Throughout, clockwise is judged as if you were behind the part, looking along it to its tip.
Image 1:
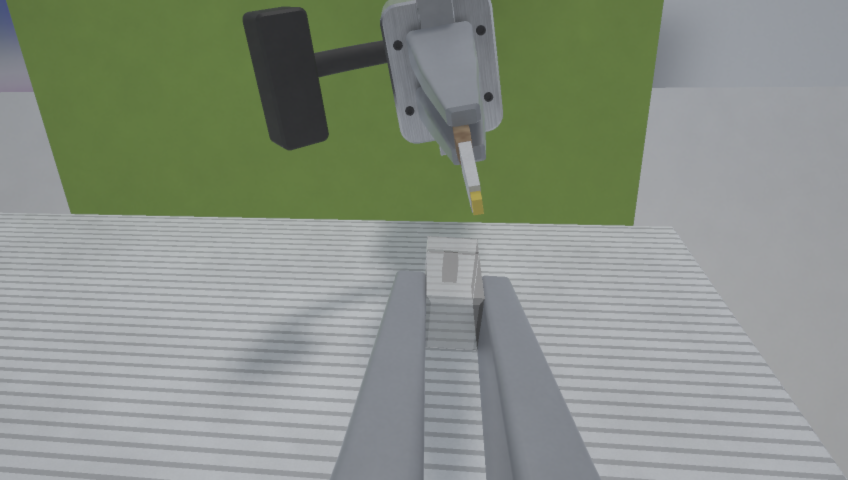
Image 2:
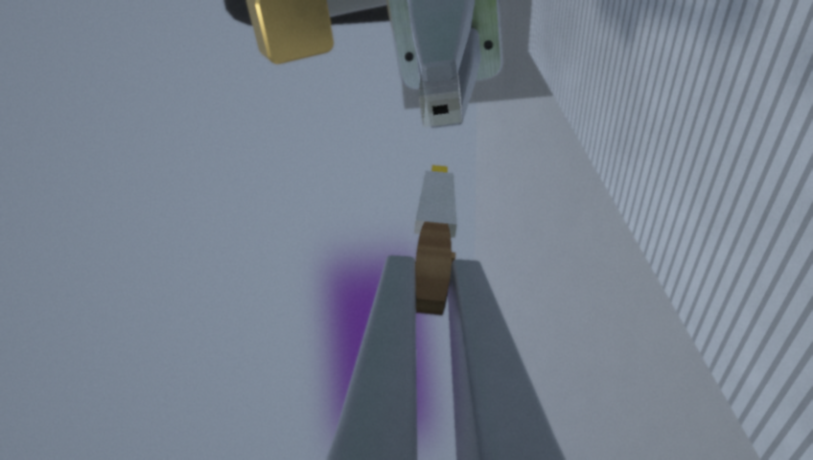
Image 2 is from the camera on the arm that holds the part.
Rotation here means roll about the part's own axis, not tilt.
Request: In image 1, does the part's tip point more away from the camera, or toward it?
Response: Toward
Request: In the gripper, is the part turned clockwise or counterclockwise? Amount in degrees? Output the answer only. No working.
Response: 0 degrees
